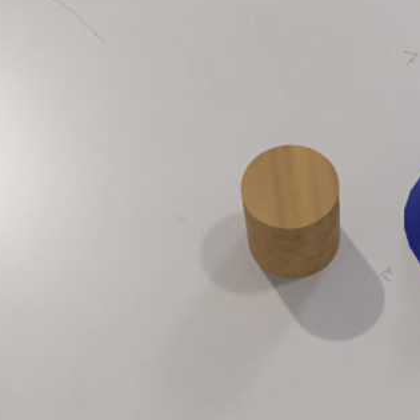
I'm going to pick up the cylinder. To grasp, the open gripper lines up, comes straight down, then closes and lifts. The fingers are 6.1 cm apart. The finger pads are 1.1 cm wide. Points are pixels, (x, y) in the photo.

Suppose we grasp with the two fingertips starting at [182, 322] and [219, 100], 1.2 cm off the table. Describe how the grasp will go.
The fingers miss it, and close on air.
